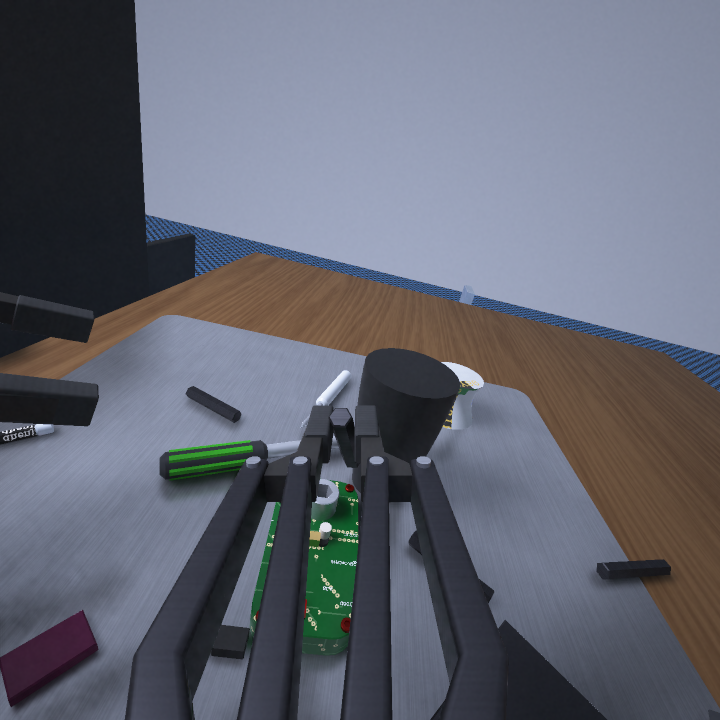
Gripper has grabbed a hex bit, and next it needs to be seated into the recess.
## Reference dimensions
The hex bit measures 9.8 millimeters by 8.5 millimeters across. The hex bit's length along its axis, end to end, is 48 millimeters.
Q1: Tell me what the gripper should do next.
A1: Swing the hex bit's back end 12 degrees to the right and 31 degrees away from the viewer, pivoting on its tip. Move the hex bit 11.3 mm to the left and 3.5 mm away from the viewer. Then push it straight in.
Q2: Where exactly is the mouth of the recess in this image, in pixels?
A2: (323, 490)
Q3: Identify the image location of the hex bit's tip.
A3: (352, 459)
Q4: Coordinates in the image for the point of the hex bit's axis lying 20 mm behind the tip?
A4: (348, 444)
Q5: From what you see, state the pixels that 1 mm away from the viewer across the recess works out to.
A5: 1.4
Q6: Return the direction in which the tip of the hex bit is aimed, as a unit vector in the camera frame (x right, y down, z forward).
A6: [0.09, 0.57, 0.82]
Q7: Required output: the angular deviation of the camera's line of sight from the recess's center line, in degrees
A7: 44
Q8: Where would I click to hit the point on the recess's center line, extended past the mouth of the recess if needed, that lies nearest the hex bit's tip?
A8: (332, 449)
